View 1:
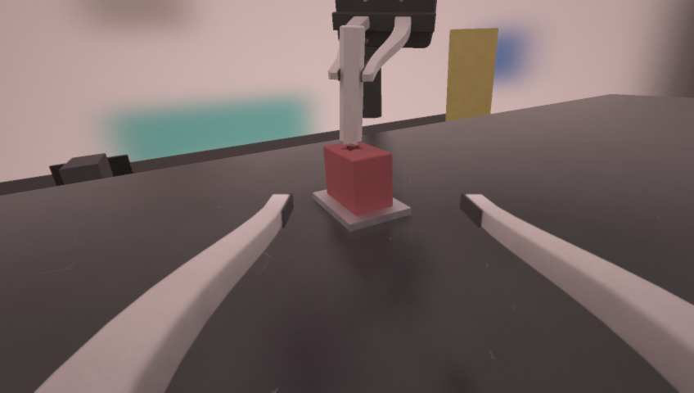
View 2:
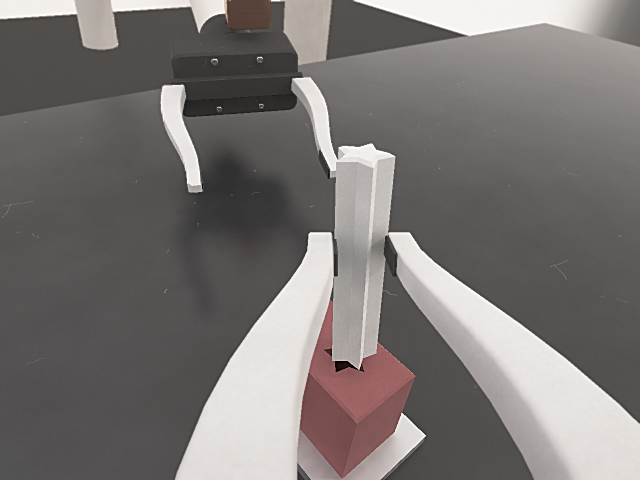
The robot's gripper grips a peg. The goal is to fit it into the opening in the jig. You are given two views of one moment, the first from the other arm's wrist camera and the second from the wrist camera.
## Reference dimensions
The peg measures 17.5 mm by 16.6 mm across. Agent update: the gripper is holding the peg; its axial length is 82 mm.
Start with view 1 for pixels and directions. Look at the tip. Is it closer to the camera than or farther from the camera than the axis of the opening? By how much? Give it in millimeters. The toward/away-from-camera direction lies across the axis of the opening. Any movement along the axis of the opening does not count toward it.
Farther, 2.0 mm
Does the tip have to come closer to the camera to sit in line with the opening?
Yes
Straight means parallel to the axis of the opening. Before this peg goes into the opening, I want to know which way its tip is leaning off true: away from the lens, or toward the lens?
Away from the lens
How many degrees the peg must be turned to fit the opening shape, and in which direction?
28° counterclockwise
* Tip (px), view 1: [350, 142]
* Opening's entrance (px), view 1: [351, 148]
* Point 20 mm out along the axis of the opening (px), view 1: [350, 122]
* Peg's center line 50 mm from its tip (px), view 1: [351, 76]
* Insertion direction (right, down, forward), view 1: [0.06, 0.93, 0.37]
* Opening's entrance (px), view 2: [347, 355]
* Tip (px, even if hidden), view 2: [352, 353]
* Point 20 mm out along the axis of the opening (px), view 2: [354, 321]
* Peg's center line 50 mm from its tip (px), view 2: [358, 245]
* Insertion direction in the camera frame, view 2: [-0.10, 0.79, 0.61]
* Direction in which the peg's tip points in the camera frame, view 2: [0.00, 0.84, 0.54]
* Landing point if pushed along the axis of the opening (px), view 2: [350, 359]
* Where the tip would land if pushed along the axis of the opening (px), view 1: [350, 147]
